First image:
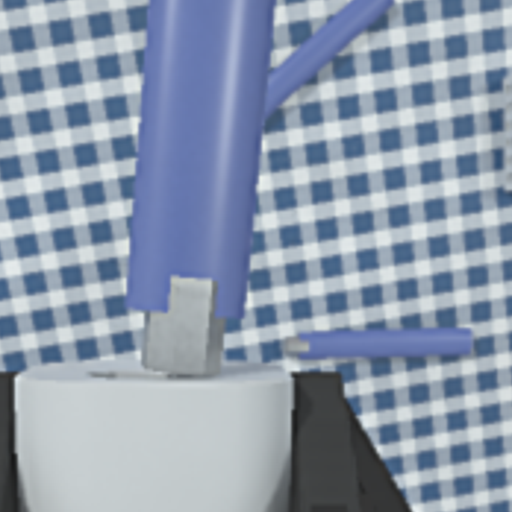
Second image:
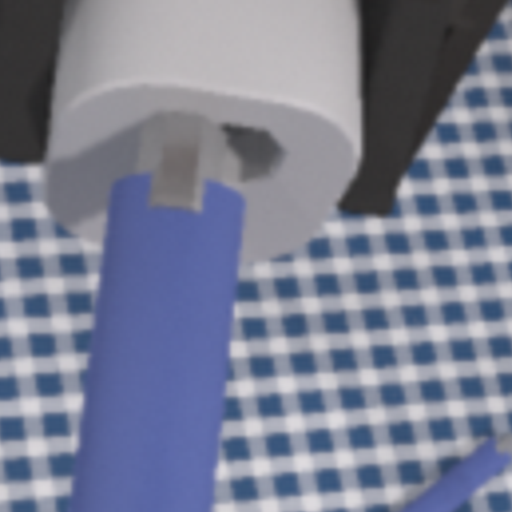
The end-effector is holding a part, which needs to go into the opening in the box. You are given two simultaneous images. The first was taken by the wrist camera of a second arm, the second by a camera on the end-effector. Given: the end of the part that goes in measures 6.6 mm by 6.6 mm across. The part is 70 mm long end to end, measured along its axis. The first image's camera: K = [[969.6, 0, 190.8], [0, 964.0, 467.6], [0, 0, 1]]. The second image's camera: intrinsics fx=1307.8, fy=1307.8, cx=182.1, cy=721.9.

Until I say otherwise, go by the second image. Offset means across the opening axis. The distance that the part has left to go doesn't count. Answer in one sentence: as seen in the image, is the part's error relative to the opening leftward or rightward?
Its error is leftward.
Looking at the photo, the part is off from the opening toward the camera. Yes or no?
Yes
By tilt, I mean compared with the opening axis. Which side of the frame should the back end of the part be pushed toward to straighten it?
Right
